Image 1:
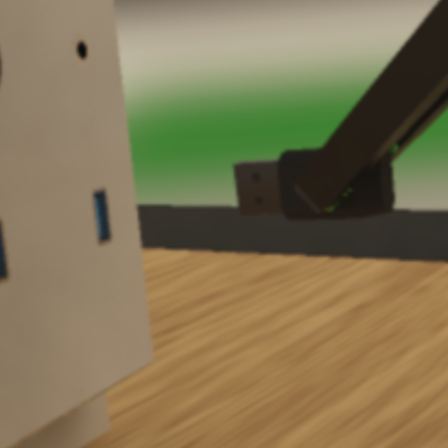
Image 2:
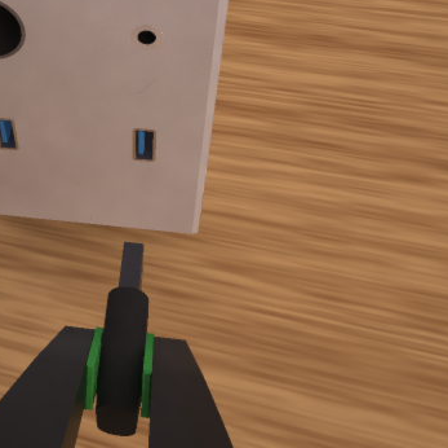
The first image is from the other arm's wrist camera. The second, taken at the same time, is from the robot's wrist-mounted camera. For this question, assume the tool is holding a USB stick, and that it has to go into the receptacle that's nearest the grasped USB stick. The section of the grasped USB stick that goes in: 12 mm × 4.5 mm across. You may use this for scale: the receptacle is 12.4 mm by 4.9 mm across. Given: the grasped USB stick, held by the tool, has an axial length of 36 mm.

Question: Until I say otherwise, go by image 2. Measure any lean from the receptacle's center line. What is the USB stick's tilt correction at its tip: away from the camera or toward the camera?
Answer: The tip needs 2° toward the camera.
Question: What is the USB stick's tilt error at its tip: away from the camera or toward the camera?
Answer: The tip is off by 2° away from the camera.
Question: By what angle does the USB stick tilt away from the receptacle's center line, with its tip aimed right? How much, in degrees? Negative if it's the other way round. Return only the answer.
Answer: 1
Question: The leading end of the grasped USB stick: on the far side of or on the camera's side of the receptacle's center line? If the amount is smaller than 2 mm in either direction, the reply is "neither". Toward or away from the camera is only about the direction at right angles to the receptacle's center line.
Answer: camera's side
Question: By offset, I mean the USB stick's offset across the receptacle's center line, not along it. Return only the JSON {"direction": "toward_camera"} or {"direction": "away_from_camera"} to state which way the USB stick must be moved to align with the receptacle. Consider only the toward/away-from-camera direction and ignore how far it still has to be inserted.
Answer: {"direction": "away_from_camera"}
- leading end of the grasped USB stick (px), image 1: (239, 188)
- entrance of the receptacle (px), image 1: (102, 216)
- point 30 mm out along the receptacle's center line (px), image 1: (208, 216)
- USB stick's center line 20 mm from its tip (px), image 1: (319, 183)
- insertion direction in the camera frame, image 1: [-0.90, -0.03, 0.43]
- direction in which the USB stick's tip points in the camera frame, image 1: [-0.90, 0.01, 0.44]
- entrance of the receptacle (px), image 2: (144, 145)
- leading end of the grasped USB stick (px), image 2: (133, 256)
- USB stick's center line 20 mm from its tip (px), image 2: (124, 340)
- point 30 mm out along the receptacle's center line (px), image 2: (135, 239)
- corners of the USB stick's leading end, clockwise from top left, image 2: (123, 240), (143, 243), (143, 272), (124, 269)
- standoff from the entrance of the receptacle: 3.87 cm
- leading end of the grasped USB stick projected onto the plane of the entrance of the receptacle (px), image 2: (145, 130)
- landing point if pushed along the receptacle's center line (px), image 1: (99, 190)
